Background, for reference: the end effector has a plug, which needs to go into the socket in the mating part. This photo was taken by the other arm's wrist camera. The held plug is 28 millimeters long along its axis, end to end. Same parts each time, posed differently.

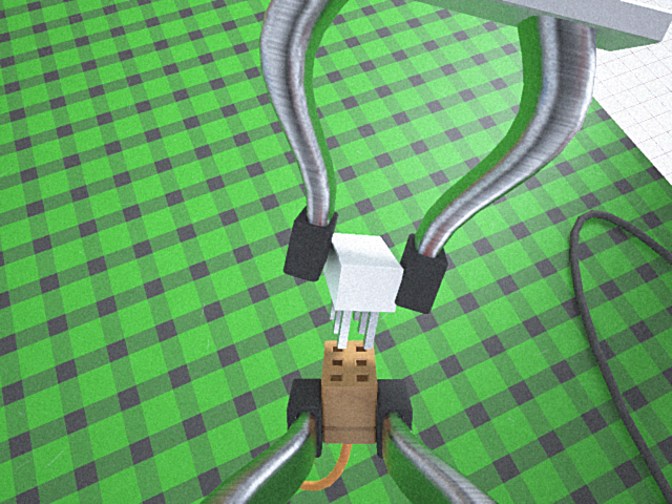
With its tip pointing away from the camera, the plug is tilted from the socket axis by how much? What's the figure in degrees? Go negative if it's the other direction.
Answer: 0
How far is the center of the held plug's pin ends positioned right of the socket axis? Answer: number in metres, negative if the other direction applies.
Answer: 0.0001
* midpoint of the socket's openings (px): (349, 361)

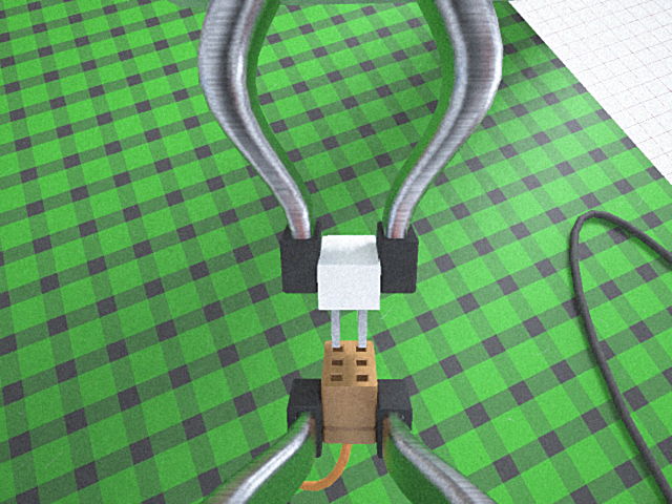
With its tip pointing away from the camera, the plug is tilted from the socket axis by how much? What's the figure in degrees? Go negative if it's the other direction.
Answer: 0
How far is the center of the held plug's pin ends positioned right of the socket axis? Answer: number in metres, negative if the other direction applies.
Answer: 0.0000
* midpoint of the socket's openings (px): (349, 361)

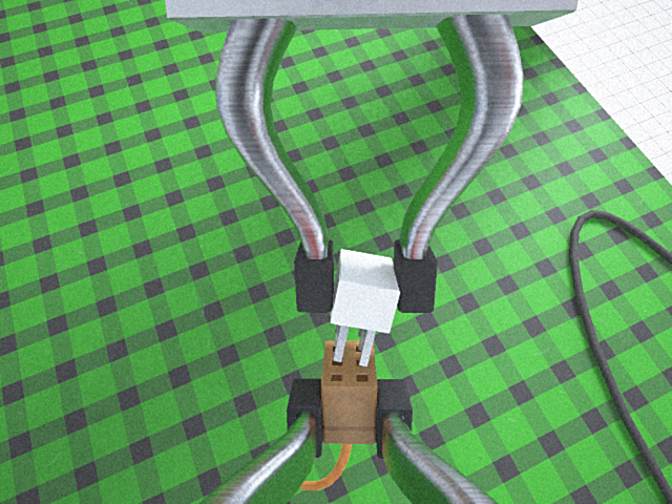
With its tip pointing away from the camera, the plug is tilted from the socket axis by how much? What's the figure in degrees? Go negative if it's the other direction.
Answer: 0
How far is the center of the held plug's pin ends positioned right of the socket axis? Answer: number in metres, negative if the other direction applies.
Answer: 0.0003
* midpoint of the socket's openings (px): (349, 361)

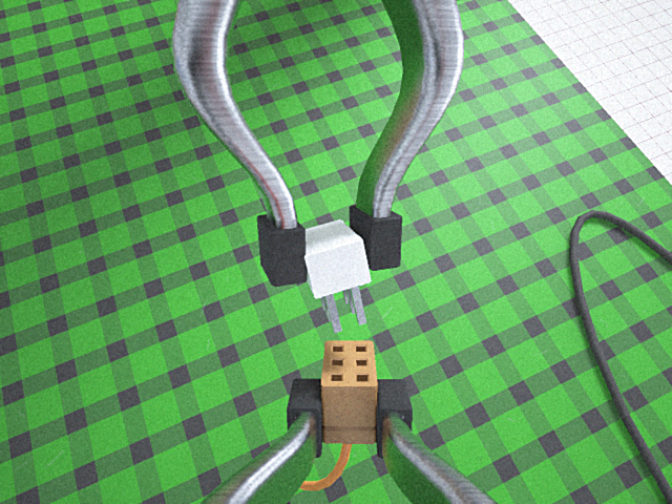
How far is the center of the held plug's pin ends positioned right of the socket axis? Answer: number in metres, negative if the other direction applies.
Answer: -0.0018
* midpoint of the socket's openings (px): (349, 361)

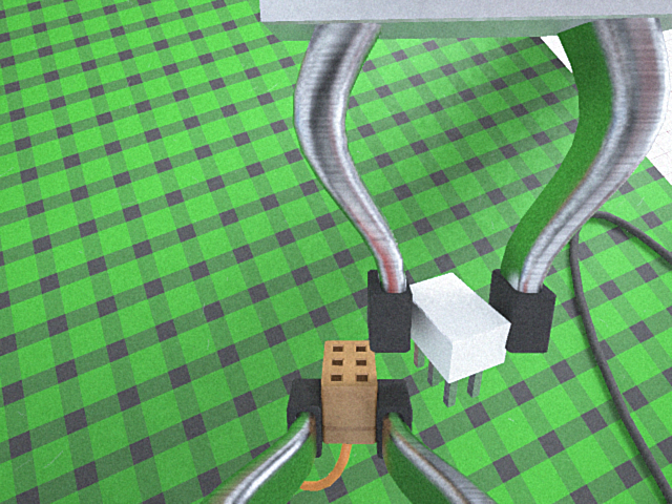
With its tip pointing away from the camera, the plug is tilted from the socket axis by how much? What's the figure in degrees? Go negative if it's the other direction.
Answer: 11
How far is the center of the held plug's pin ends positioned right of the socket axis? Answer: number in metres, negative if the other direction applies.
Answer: 0.0297
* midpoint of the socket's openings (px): (349, 361)

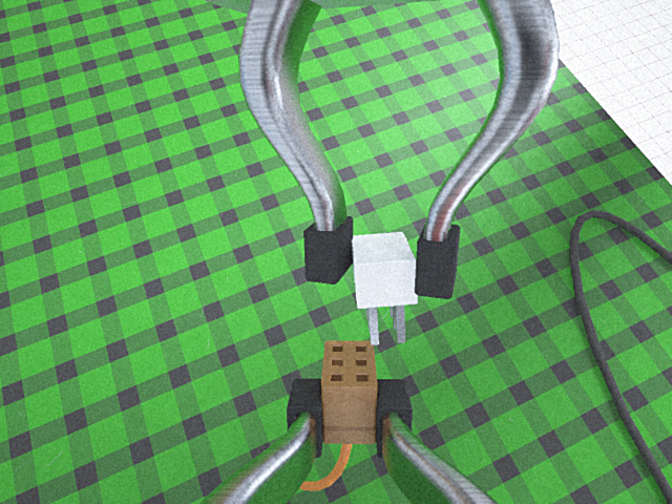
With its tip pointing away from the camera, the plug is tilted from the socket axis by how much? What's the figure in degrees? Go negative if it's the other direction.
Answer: 0
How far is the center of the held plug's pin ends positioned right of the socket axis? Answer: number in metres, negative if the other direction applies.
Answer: 0.0114
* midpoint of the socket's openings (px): (349, 361)

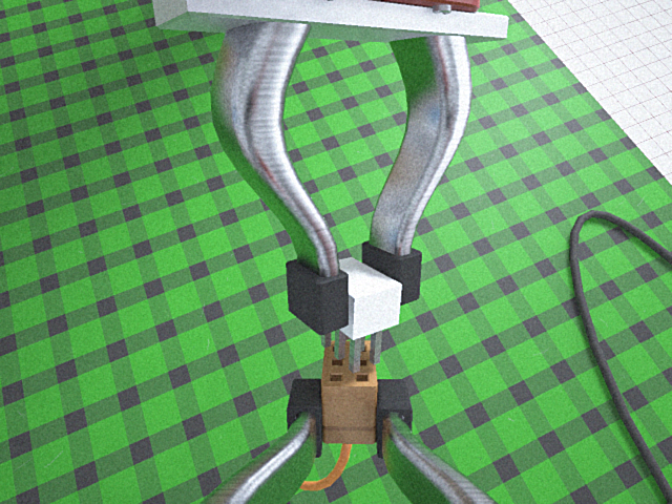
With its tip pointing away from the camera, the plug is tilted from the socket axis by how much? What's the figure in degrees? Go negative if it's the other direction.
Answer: 0
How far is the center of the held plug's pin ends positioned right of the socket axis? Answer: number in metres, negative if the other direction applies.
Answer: 0.0001
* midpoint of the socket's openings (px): (349, 361)

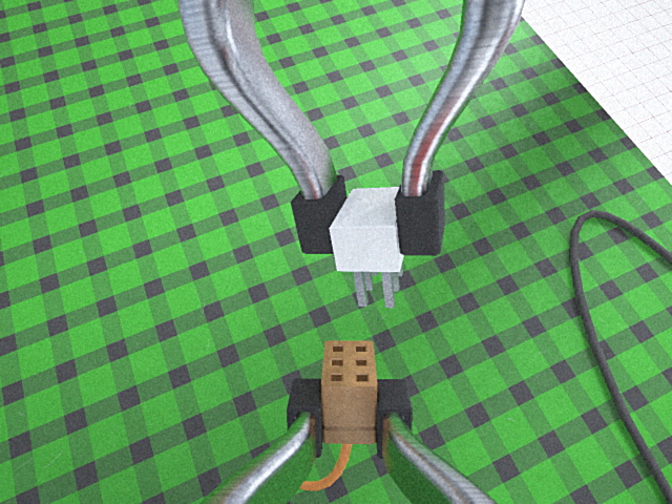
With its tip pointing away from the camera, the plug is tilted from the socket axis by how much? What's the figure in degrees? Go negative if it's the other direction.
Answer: 10
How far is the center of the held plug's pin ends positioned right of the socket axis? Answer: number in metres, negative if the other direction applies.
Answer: 0.0101
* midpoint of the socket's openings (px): (349, 361)
